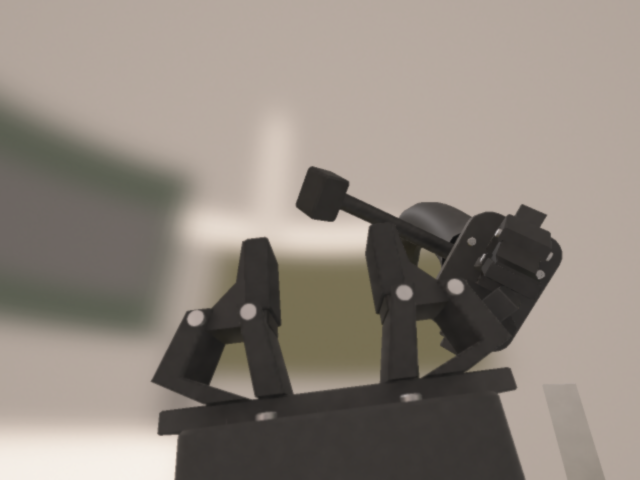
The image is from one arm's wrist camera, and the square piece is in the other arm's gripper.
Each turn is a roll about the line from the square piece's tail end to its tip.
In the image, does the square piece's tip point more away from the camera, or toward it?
Toward
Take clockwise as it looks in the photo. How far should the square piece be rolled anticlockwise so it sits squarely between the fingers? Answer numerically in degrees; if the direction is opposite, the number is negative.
20
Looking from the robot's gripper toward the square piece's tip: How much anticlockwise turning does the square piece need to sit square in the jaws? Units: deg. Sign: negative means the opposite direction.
-20
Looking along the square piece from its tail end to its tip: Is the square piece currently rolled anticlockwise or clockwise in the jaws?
Anticlockwise
